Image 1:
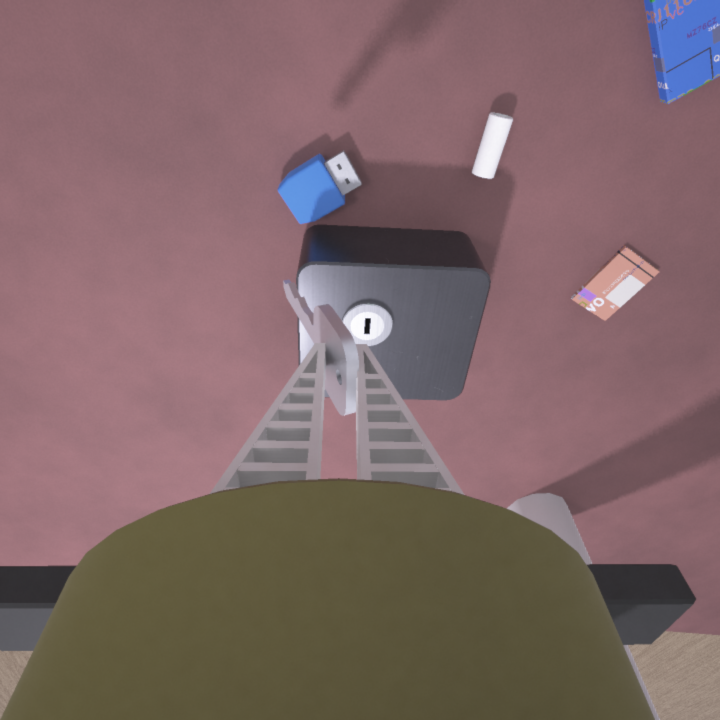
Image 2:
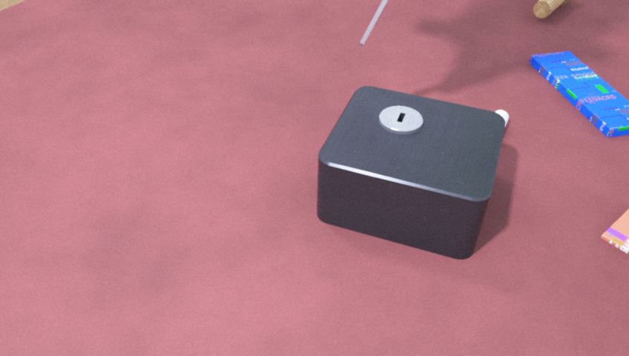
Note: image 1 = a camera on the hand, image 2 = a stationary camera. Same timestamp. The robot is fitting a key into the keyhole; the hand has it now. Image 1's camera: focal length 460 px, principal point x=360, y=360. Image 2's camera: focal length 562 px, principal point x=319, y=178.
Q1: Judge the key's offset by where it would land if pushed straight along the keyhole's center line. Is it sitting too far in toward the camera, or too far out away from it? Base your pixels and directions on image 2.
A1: Too far out away from it

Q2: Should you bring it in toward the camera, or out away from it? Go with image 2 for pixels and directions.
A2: In toward the camera

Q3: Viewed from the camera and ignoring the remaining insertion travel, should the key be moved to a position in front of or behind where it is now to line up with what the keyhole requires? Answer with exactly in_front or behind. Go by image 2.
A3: in_front

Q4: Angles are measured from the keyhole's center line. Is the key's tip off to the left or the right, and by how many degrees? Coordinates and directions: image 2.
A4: The left, 22°

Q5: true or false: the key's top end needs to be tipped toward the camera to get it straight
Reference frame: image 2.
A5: false

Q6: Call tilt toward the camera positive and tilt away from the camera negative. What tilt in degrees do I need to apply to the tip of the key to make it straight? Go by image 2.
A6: +3°

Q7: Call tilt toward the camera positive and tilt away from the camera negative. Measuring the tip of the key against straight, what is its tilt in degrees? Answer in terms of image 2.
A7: -3°

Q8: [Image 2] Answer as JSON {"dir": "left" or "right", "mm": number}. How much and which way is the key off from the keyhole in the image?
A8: {"dir": "left", "mm": 23}
